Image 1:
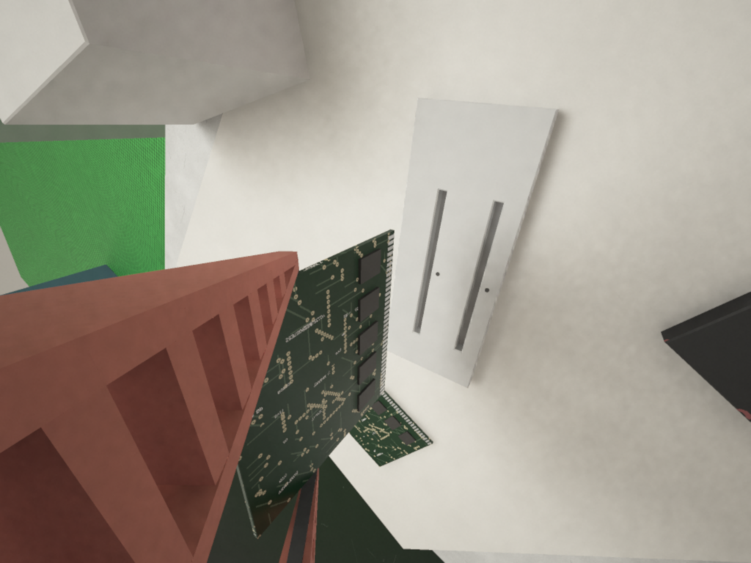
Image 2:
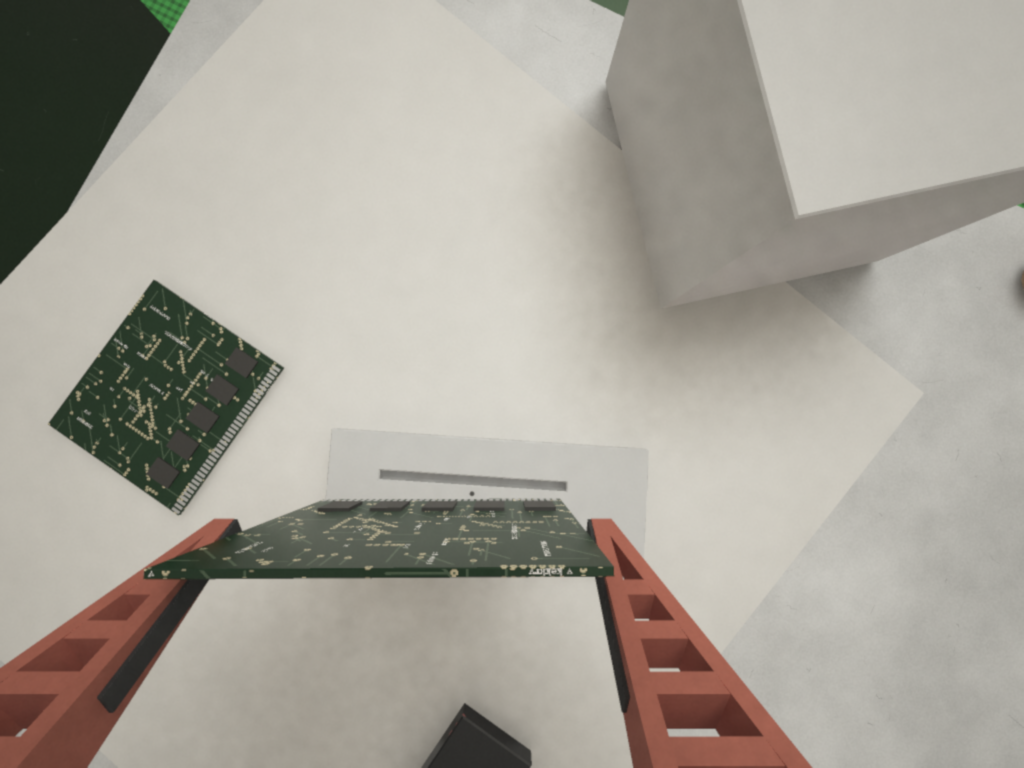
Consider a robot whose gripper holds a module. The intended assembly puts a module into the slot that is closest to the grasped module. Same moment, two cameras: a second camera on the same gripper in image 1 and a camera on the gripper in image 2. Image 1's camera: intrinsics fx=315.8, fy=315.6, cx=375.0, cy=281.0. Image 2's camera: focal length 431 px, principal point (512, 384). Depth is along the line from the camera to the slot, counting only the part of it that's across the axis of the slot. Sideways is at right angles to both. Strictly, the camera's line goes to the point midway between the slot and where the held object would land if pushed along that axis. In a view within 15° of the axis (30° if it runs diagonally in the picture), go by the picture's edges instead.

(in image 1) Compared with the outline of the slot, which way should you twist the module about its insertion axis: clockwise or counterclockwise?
Twist it clockwise.
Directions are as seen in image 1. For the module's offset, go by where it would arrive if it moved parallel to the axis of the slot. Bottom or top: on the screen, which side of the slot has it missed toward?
bottom
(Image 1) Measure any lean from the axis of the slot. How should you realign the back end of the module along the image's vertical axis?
Tilt it down
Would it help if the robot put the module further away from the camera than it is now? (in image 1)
No
